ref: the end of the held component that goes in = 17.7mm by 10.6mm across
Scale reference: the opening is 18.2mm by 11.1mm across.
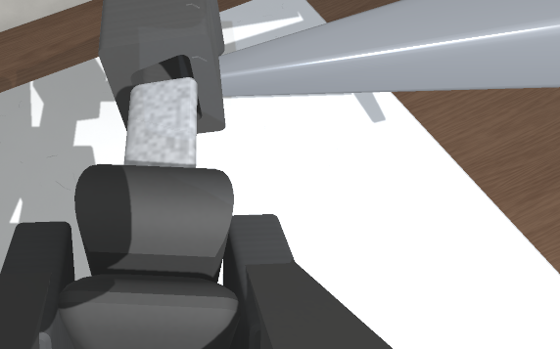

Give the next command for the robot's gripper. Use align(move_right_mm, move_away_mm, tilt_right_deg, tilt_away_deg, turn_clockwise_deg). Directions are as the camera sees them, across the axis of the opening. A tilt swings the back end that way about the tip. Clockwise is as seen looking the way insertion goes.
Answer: align(0.4, 4.8, 3, -6, -11)
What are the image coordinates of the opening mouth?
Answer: (166, 92)
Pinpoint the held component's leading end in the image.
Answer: (163, 106)
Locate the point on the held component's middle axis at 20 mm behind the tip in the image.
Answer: (157, 218)
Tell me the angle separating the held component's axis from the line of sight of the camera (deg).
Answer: 56
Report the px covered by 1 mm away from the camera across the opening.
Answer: 3.7
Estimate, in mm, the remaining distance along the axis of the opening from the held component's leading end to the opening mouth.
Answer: 7.3 mm
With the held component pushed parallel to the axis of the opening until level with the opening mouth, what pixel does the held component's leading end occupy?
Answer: (163, 74)
